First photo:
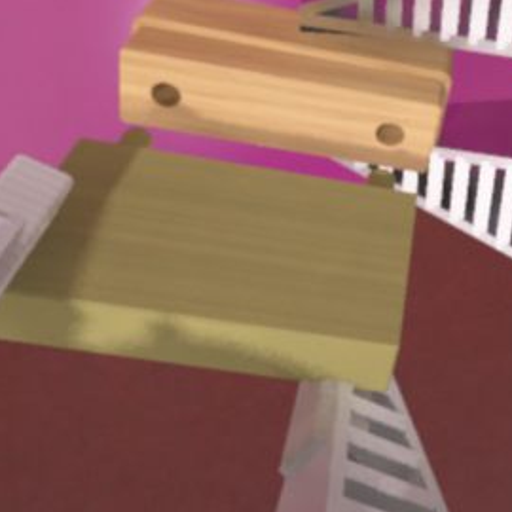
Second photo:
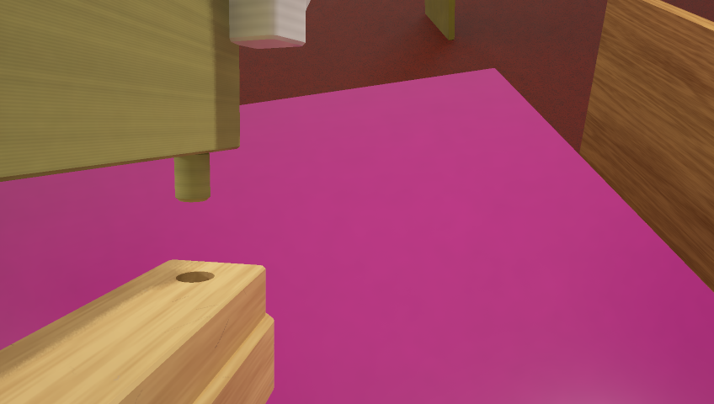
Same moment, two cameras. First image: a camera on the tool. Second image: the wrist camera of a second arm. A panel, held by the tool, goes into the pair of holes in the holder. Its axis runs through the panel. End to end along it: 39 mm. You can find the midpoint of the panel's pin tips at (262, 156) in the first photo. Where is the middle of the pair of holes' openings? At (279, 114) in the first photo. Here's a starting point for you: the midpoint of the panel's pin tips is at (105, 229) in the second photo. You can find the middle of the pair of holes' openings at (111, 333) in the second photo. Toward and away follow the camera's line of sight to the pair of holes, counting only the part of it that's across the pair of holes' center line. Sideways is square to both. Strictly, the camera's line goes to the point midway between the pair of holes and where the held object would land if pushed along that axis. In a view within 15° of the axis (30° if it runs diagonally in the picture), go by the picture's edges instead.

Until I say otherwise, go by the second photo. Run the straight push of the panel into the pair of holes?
Yes. It's lined up and straight, so guide it straight in.
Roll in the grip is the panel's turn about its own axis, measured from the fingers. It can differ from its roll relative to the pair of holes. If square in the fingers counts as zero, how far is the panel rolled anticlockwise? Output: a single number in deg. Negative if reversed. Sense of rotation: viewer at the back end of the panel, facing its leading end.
22.1
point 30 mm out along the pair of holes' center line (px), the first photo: (234, 227)
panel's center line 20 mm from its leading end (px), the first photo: (230, 239)
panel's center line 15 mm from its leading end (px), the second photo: (97, 95)
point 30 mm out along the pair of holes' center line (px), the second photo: (97, 71)
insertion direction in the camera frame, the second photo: [-0.03, 0.99, 0.15]
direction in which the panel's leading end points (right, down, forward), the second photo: [-0.03, 0.99, 0.16]
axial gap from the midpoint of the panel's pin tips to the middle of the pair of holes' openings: 12.5 mm
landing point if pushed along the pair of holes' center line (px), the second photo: (110, 333)
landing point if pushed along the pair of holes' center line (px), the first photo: (279, 115)
